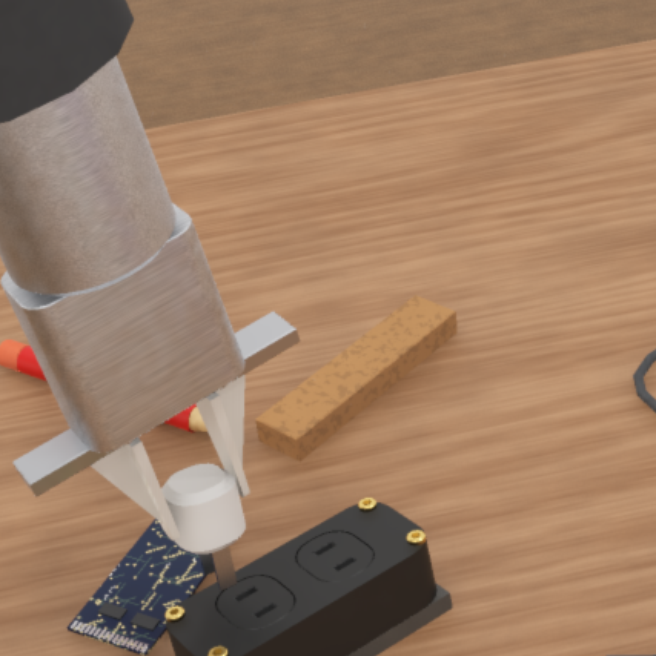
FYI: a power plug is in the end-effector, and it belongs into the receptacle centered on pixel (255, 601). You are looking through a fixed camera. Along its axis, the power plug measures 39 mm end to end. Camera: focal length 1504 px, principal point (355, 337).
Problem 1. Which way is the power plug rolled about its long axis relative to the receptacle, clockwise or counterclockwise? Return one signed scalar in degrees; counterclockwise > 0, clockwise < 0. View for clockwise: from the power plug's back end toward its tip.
-4
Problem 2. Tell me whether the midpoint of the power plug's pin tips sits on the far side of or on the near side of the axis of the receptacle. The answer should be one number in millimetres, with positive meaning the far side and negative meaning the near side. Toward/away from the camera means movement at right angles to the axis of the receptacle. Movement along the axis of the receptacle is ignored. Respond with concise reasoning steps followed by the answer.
Tip at (220, 579), receptacle at (255, 601)
Gap along the axis ≈ 7.7 mm
Pushed straight in, it lands at (225, 597)
Its miss has a component of 12.8 px to the far side
Scale that way ≈ 1.77 px/mm
Offset = 12.8 / 1.77 = 7.2 mm
So: 7.2
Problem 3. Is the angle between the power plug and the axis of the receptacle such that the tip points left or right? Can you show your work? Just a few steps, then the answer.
Tip at (220, 579)
30 mm back along its center line: (202, 503)
If it were straight, that would be at (200, 508)
The difference has a component of 3.6 px right
At about 3.05 px/mm, that's 3.6 / 3.05 = 1.2 mm
Its back end leans asin(1.2 / 30) = 2° that way, so its tip points left
So: Left
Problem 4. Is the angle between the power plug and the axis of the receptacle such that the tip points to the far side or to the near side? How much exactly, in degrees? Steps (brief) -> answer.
If it were straight, the power plug would be seen about 54° from end-on
It's seen about 59° from end-on
Its back end leans 59 - 54 = 5° to the far side, so its tip points to the near side
So: 5° to the near side
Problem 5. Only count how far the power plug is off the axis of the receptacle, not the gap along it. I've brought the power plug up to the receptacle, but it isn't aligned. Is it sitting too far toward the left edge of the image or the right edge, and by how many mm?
The left edge, 9.1 mm
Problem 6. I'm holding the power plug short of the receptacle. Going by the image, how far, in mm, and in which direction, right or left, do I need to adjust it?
9.1 mm, right
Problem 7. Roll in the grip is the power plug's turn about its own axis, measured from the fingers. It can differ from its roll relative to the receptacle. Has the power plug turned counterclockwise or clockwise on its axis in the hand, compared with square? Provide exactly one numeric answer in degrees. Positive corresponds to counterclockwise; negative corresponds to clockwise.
1
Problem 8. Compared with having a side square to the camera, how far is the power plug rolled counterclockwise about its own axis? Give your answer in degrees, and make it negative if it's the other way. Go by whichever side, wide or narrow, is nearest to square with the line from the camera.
18
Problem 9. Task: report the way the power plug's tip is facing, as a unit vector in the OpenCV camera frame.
[0.17, 0.91, 0.39]
